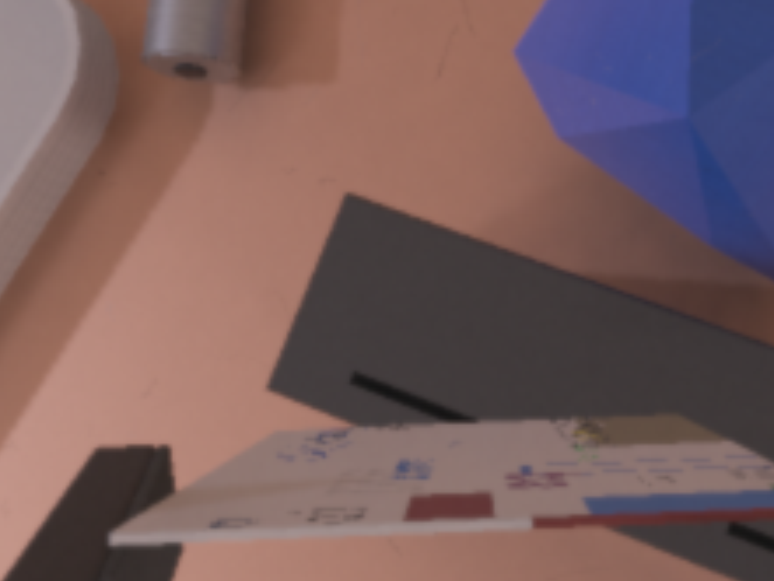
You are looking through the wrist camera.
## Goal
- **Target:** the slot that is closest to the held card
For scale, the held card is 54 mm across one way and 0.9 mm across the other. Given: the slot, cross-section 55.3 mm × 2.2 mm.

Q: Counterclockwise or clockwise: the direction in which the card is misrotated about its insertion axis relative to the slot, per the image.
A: counterclockwise
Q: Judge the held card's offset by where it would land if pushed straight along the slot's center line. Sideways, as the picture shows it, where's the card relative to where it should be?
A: Too far right
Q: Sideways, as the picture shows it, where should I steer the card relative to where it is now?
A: Further left
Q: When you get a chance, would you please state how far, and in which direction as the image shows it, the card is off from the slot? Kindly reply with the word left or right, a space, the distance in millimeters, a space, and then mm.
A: right 1.8 mm
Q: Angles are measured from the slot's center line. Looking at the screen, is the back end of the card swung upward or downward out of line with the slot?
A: downward
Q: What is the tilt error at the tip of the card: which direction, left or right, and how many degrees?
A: Left, 11°
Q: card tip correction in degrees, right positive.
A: 11
